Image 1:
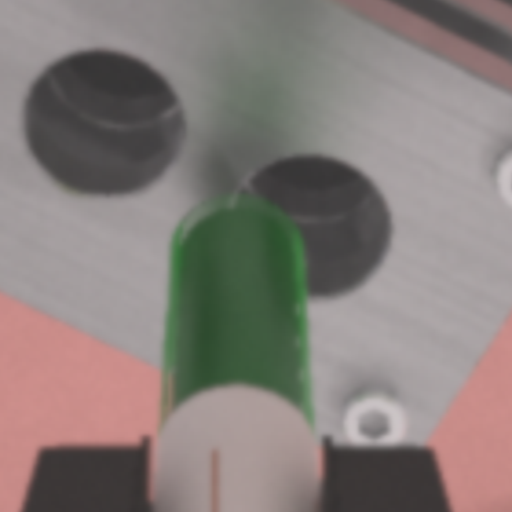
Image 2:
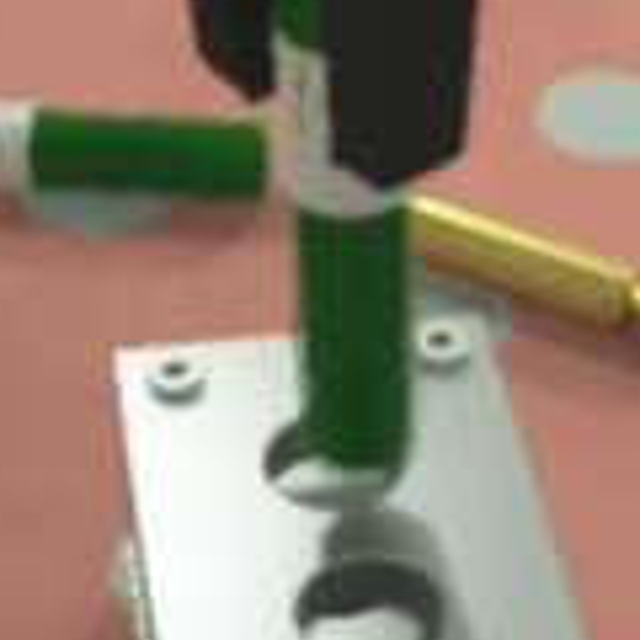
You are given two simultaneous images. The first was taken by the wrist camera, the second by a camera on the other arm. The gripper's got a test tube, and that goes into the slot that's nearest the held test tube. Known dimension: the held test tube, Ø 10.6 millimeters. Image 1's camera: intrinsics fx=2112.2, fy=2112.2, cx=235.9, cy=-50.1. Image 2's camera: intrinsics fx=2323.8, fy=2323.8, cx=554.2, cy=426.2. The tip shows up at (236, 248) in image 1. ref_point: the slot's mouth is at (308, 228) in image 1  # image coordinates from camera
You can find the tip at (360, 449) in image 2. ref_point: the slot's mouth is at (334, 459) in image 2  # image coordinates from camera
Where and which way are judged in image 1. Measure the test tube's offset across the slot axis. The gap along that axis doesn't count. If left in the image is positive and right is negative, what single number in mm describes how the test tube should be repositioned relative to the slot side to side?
-5.7 mm
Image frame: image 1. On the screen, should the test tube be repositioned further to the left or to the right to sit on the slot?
It should be repositioned further to the right.
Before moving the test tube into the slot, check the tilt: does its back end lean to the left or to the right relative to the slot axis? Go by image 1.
right
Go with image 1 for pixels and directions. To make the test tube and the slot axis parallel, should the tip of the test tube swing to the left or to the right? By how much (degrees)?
3.4 degrees right
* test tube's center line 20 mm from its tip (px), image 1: (236, 382)
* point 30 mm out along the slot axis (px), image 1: (297, 428)
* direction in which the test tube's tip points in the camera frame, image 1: [0.00, -0.34, 0.94]
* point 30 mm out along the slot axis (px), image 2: (333, 203)
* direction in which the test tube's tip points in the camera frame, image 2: [-0.03, 0.76, 0.65]
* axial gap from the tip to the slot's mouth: 6.3 mm
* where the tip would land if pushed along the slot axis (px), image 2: (359, 499)
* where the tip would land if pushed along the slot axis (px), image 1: (241, 213)
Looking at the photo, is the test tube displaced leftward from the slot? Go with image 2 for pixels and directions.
No
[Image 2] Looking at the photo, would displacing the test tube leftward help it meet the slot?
Yes
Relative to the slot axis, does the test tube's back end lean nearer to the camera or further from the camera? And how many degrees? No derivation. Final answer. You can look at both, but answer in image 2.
2.8 degrees further
